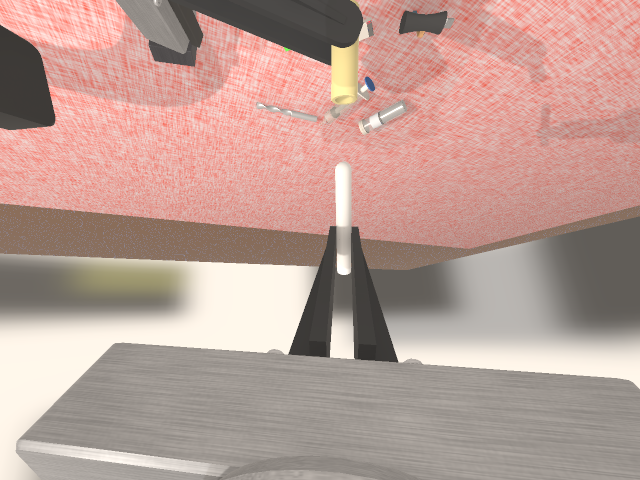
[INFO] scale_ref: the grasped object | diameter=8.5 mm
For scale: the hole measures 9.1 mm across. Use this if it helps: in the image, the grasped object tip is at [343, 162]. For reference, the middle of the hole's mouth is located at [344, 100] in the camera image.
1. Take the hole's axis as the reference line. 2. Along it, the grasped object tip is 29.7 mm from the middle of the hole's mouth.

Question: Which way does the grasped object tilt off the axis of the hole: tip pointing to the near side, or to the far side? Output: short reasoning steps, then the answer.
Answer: If it were straight, the grasped object would be seen about 81° from end-on
It's seen about 102° from end-on
Its back end leans 102 - 81 = 21° to the far side, so its tip points to the near side
Answer: near side

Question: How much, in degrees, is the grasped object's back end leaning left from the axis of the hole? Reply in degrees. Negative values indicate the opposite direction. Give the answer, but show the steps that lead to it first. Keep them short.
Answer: Tip at [343, 162]
50 mm back along its center line: [343, 247]
If it were straight, that would be at [341, 258]
The difference has a component of 2.1 px right
At about 1.79 px/mm, that's 2.1 / 1.79 = 1.2 mm
Its back end leans asin(1.2 / 50) = 1° that way, so its tip points left
Answer: -1

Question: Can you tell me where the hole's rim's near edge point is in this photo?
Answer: [344, 96]

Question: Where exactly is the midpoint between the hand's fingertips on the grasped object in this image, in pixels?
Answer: [343, 235]

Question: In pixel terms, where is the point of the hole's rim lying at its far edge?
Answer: [344, 103]

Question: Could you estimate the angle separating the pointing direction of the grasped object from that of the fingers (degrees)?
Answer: 92°

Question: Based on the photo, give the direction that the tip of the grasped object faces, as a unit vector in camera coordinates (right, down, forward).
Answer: [-0.06, -0.89, -0.46]

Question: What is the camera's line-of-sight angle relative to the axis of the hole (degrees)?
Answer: 70°

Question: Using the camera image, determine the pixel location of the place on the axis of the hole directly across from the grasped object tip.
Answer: [343, 162]

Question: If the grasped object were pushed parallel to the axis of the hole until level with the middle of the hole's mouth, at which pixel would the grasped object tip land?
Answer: [344, 99]
